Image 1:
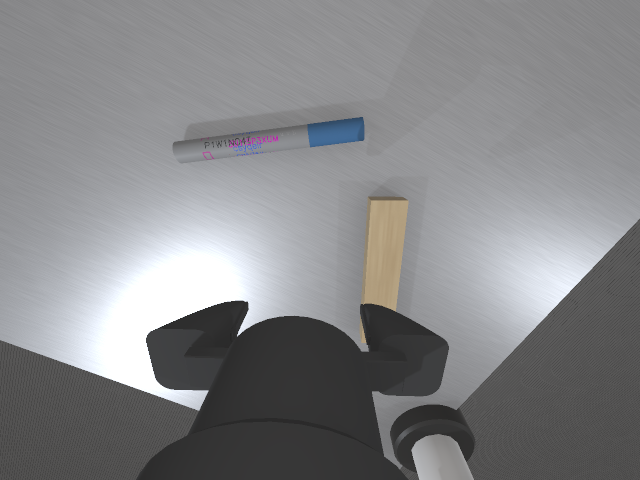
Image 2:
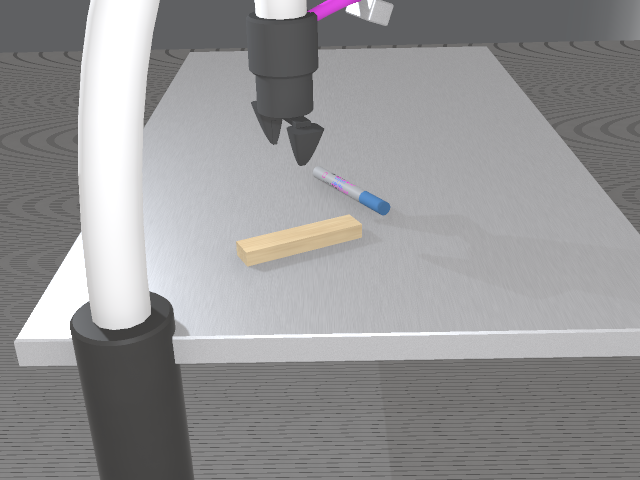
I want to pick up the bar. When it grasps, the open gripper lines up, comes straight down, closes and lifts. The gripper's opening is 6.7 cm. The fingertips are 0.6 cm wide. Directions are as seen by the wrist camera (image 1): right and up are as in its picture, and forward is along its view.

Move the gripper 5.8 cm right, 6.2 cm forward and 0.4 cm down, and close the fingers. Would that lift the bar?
No
